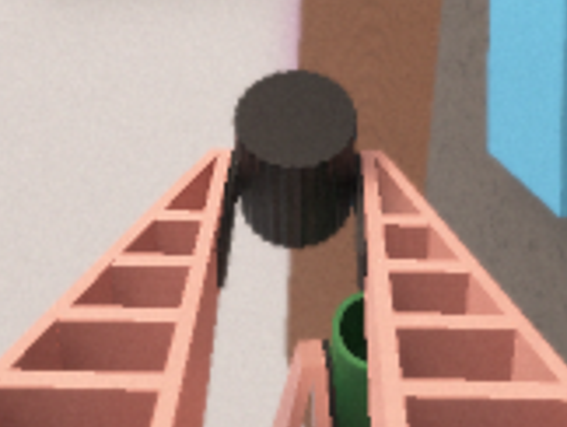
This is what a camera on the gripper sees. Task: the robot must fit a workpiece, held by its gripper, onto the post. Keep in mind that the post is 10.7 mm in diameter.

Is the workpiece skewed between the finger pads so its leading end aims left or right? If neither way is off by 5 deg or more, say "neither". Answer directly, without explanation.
neither
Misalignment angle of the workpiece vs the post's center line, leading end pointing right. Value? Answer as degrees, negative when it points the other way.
0.0
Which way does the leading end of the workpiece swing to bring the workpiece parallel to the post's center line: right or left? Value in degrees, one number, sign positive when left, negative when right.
0.0
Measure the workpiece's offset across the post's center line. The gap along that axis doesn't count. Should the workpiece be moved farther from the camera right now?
No
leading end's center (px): (296, 197)
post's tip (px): (372, 328)
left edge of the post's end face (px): (332, 326)
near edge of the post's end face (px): (373, 370)
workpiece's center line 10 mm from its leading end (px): (295, 154)
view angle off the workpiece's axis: 34.8 deg
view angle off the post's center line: 27.9 deg
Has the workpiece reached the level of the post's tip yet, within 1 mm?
yes
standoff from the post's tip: 0.2 mm
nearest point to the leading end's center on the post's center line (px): (372, 328)
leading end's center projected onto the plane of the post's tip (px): (296, 197)
